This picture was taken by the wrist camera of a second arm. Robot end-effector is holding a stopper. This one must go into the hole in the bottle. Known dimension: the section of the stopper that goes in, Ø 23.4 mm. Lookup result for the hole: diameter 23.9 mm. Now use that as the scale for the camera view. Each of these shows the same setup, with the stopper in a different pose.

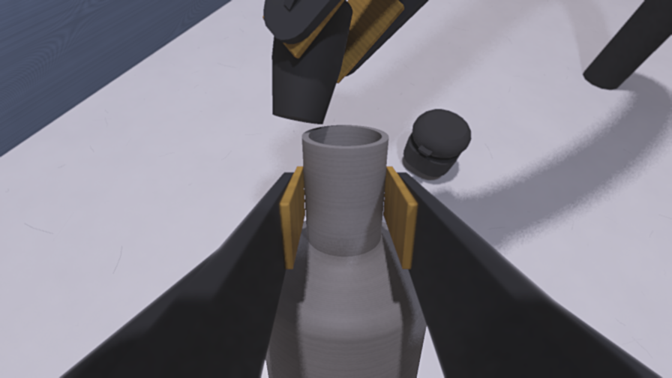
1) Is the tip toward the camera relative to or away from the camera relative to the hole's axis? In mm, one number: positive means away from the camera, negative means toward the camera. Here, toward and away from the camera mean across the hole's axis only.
9.0
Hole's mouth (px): x=345, y=135

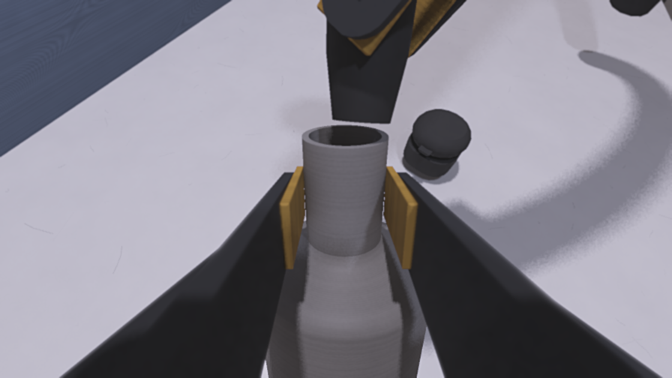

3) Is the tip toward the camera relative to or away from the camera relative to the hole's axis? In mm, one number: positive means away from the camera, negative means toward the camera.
-4.6
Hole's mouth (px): x=345, y=135

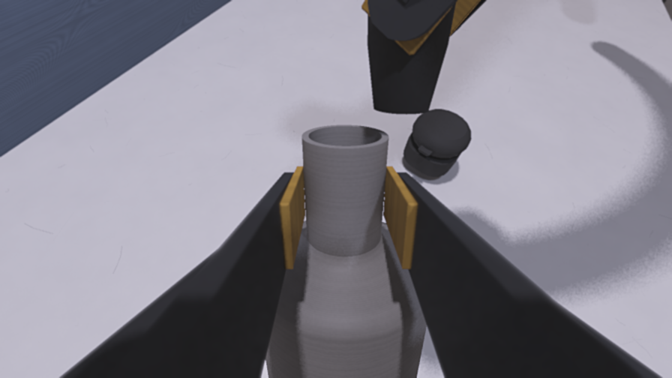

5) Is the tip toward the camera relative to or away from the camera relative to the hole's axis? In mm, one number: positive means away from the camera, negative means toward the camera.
5.6
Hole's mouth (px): x=345, y=135

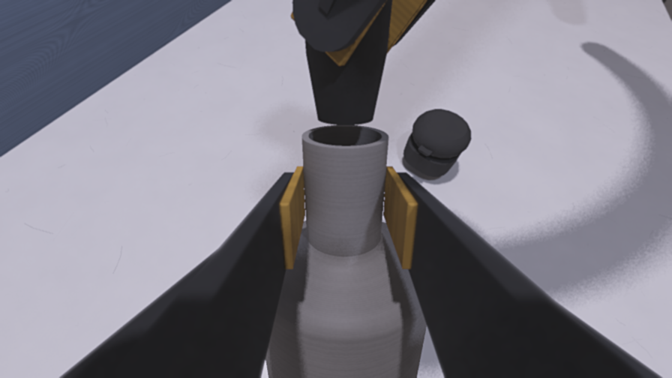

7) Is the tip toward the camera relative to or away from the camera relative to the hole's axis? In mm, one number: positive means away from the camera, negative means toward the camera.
0.0
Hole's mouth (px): x=345, y=135

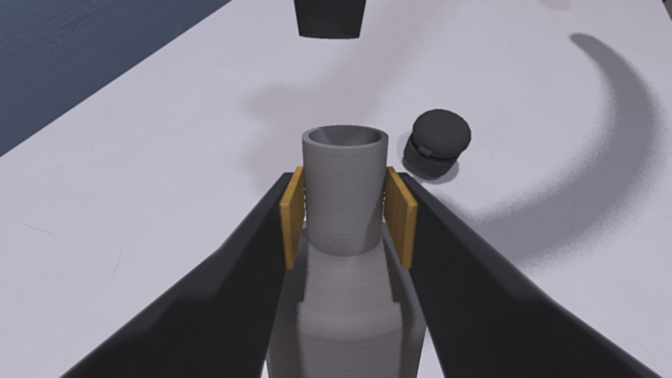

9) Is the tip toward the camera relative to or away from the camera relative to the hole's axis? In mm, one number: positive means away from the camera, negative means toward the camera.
2.5
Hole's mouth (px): x=345, y=135
